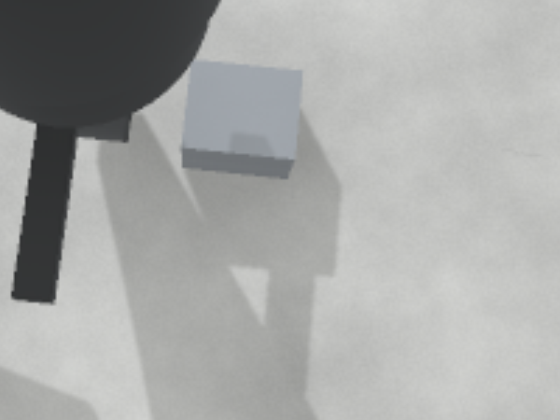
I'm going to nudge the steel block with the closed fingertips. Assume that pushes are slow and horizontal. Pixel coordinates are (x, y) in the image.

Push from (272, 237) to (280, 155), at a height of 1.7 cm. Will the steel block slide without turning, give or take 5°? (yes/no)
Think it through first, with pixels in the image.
In the image, it goes mostly up.
The center of mass is at (240, 121).
The push's line passes right of the center of mass.
Pushing up, right of the center of mass, turns it counterclockwise.
Answer: no
